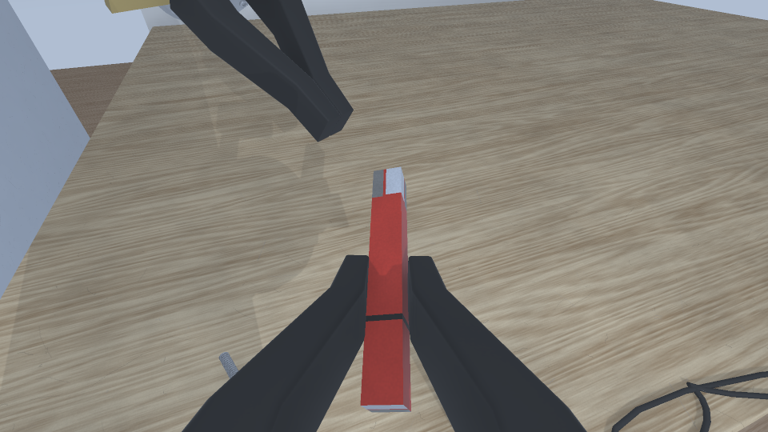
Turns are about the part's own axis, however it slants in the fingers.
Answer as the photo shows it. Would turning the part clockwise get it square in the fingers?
yes

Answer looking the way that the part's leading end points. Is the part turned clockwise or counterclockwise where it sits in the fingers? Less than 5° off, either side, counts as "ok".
counterclockwise
